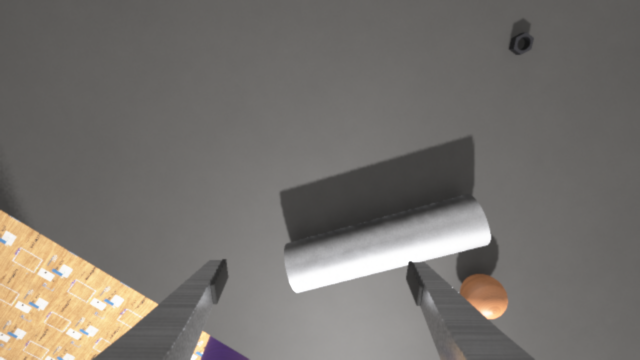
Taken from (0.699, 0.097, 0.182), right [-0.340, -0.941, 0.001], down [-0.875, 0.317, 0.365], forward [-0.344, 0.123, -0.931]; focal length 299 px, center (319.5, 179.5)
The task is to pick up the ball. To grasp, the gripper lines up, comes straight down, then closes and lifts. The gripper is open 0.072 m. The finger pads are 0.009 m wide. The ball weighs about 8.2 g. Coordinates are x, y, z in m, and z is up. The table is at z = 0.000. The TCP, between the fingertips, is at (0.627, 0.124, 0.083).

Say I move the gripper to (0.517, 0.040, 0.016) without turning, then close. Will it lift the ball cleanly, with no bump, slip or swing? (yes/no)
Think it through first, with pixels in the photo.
Open fingertips: (433, 295) and (535, 296)
Their height above the table: 0.016 m
Way in: clear.
The fingers overlap it by 0.013 m from their tips.
Width at the pads: 0.028 m
Once gripped, the pads press on it about 10° from head-on.
Weight: about 8.2 g
Center of mass: (483, 296), 0.002 m horizontally from the middle of where it's gripped
The pads can hold that.
Answer: yes
